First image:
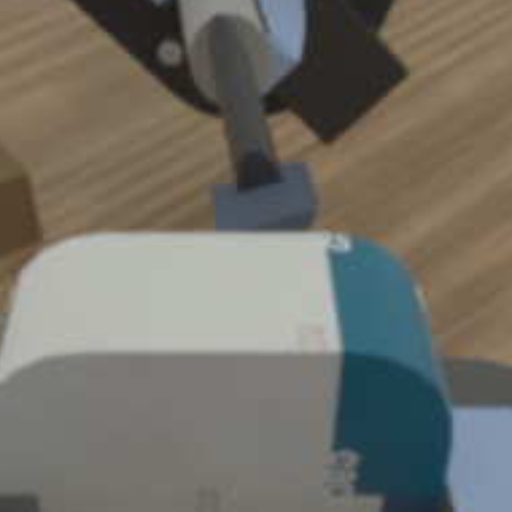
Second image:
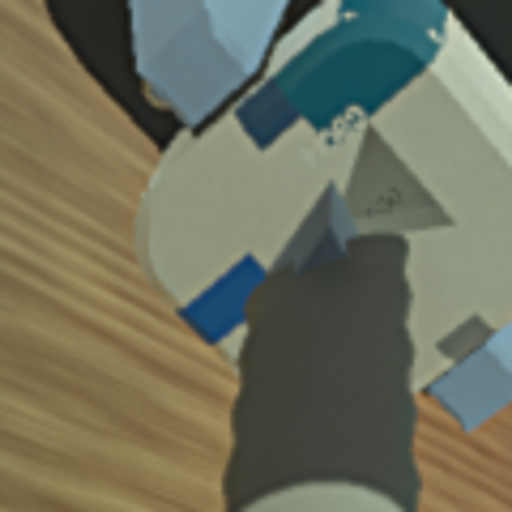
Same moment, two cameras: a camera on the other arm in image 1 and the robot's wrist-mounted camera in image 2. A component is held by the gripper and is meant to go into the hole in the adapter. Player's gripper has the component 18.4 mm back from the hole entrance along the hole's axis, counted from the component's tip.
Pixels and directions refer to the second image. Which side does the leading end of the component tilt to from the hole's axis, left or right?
left

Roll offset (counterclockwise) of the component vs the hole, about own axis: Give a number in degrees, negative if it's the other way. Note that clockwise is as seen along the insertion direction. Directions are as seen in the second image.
-16

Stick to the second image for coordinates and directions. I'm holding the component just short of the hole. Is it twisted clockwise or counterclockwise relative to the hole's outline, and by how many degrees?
Clockwise, 16 degrees.

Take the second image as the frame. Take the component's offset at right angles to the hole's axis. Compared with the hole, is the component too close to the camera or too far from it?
Too close

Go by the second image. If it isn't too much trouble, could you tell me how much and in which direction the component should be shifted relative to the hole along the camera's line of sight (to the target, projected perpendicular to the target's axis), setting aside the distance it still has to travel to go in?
2 mm away from the camera

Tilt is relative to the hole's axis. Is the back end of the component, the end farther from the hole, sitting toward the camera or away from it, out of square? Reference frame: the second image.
Away from it

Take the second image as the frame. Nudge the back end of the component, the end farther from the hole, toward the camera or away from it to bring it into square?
Toward the camera

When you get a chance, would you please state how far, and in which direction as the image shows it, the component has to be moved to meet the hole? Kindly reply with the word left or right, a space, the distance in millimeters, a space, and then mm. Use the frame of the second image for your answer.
right 4 mm

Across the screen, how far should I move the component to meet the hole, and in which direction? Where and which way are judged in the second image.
4 mm to the right

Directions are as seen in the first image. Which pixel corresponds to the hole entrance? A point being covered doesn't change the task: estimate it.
[234, 352]

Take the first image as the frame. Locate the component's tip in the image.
[275, 246]

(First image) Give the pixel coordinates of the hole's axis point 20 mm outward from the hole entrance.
[231, 226]

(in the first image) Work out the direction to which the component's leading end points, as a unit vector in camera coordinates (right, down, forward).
[0.09, 0.64, -0.76]

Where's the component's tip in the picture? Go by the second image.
[327, 244]

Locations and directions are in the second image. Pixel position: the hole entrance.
[383, 198]

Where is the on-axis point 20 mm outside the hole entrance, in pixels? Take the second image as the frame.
[372, 280]

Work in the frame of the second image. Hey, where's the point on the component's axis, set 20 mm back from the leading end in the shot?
[322, 360]

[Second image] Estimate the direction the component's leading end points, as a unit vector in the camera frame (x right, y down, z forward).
[0.01, -0.63, 0.78]

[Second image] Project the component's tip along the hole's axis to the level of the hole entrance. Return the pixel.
[342, 171]

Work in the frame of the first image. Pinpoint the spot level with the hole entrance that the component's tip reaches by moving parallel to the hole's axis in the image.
[285, 363]

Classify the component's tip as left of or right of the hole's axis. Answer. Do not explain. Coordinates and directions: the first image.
right

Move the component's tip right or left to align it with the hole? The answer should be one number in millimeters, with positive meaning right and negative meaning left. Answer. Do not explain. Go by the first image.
-4
